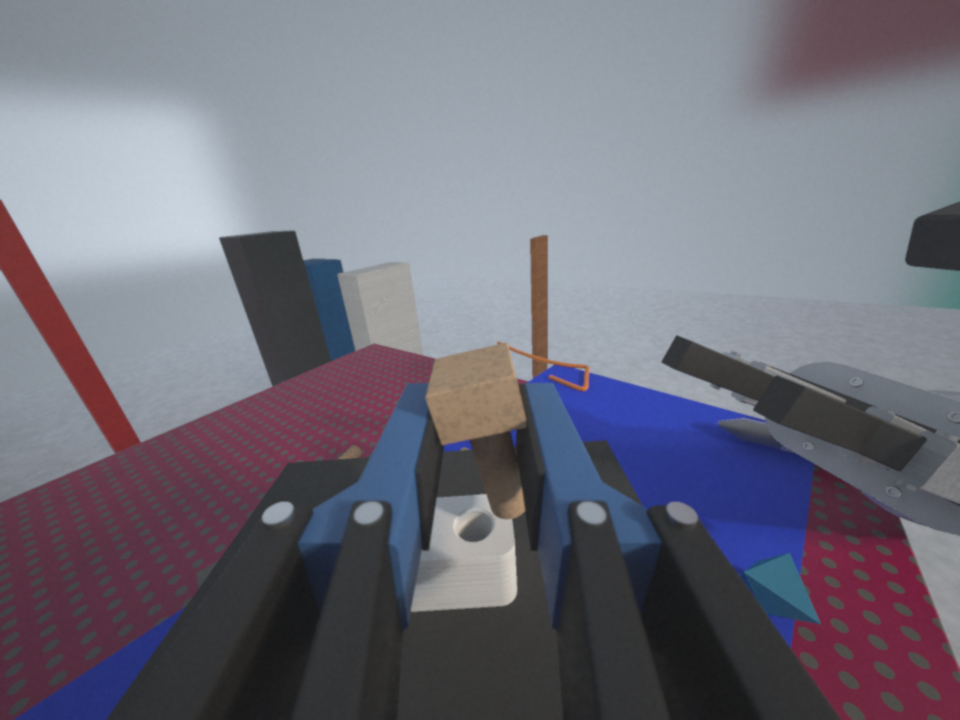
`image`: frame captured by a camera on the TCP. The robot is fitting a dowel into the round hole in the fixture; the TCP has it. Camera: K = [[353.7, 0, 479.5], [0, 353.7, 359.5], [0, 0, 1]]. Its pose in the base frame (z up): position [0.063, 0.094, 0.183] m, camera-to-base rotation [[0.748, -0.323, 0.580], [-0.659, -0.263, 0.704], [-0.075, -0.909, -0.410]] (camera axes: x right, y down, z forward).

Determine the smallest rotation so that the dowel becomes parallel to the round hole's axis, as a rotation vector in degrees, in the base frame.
[6, 7, 0]
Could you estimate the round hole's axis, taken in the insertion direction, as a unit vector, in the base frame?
[0.00, 0.00, -1.00]
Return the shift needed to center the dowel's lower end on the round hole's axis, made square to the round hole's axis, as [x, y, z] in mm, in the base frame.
[-9.0, 8.4, 0.0]
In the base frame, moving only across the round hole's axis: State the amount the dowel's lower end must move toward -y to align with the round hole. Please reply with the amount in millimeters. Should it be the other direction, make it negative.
-8.4
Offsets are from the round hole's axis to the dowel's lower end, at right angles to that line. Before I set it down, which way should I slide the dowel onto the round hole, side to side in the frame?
Left
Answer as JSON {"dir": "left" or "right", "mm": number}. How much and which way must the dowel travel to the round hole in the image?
{"dir": "left", "mm": 12.3}
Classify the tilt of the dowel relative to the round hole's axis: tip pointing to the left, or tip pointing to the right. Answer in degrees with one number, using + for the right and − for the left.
9
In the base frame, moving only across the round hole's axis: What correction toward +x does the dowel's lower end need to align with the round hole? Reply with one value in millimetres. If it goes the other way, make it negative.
-9.0
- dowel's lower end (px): [509, 503]
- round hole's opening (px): [473, 524]
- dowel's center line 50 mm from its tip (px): [471, 370]
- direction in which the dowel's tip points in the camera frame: [0.24, 0.89, 0.40]
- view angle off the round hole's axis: 41°
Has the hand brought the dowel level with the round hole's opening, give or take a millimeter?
no
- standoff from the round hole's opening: 8.8 mm
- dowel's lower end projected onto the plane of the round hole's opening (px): [510, 522]
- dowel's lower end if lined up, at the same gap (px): [471, 504]
